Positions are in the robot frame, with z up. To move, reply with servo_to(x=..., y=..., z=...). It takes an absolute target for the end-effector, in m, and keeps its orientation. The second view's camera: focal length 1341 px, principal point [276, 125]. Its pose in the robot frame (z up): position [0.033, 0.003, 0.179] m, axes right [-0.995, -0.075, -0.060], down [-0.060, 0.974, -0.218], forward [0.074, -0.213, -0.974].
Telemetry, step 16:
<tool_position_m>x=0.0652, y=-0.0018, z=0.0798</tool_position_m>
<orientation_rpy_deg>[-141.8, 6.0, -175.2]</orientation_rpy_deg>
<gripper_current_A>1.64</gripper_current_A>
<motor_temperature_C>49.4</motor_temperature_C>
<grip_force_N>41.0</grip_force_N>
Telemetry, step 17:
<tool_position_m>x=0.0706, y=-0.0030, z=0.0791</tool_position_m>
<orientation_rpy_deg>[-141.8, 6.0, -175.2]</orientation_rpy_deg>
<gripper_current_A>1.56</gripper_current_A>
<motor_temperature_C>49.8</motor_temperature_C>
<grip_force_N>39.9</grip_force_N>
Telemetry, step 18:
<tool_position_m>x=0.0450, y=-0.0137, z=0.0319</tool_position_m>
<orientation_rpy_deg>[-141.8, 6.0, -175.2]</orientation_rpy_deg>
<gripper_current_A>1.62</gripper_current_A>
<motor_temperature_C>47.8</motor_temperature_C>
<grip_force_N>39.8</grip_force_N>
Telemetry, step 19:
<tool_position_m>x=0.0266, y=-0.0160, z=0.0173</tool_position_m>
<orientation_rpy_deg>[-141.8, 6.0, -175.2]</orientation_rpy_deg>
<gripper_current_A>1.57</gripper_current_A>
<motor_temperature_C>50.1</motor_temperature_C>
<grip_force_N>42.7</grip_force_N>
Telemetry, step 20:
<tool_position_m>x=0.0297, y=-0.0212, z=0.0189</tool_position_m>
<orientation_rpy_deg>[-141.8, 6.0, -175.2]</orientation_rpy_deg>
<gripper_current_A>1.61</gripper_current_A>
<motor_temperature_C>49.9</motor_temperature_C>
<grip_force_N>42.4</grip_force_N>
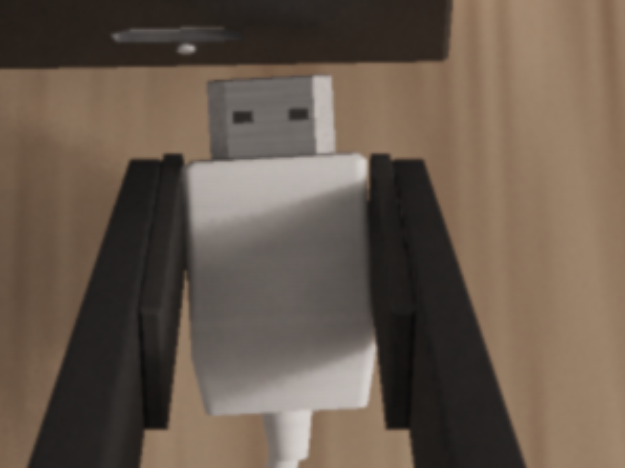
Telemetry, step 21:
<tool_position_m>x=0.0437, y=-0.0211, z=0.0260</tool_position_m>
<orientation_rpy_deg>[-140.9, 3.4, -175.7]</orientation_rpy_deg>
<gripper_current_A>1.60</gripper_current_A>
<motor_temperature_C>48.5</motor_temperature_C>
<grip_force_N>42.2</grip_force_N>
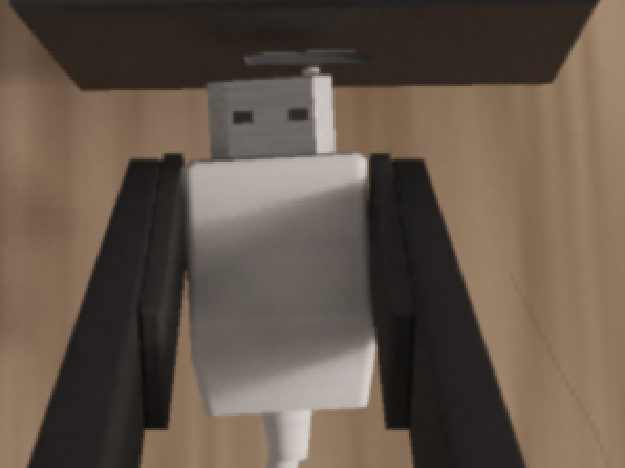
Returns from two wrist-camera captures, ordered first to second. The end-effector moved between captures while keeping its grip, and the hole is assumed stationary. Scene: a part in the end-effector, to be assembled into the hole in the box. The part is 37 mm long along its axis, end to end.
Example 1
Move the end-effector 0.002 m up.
servo_to(x=0.0437, y=-0.0211, z=0.0280)

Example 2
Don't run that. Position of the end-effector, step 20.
x=0.0297, y=-0.0212, z=0.0189

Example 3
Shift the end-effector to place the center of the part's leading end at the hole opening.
servo_to(x=0.0395, y=-0.0245, z=0.0230)
